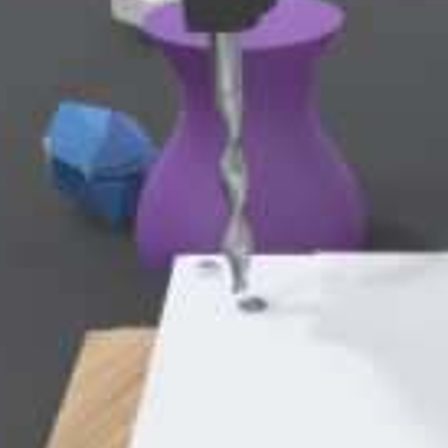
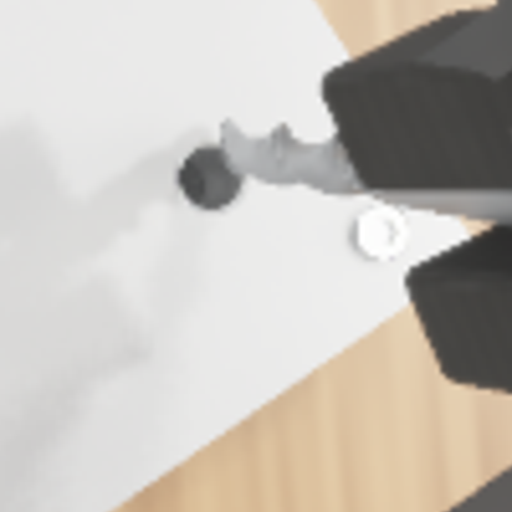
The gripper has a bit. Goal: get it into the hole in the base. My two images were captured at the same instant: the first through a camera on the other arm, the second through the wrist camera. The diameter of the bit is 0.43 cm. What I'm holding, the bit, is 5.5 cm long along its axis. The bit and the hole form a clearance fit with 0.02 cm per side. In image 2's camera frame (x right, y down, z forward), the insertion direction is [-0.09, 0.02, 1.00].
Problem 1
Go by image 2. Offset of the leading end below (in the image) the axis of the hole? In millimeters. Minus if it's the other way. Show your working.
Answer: Leading end at (233, 147), hole at (212, 177)
Gap along the axis ≈ 3.2 mm
Pushed straight in, it lands at (223, 150)
Its miss has a component of 27.5 px toward the top of the picture
Scale that way ≈ 13.83 px/mm
Offset = 27.5 / 13.83 = 2.0 mm
Final answer: -2.0
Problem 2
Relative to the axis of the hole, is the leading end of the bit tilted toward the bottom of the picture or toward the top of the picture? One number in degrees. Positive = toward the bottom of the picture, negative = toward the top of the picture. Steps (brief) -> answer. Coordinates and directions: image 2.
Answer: Leading end at (233, 147)
20 mm back along its center line: (337, 162)
If it were straight, that would be at (302, 128)
The difference has a component of 33.4 px toward the bottom of the picture
At about 15.72 px/mm, that's 33.4 / 15.72 = 2.1 mm
Its back end leans asin(2.1 / 20) = 6° that way, so its leading end points toward the top of the picture
Final answer: -6
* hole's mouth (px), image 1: (253, 303)
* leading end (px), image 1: (240, 288)
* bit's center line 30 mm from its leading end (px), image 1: (227, 93)
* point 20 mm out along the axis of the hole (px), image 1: (249, 183)
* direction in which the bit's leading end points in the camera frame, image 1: [0.04, 0.98, 0.21]
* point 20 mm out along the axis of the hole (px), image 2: (277, 162)
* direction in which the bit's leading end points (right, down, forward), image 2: [-0.21, -0.09, 0.97]
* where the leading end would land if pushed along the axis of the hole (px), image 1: (240, 307)
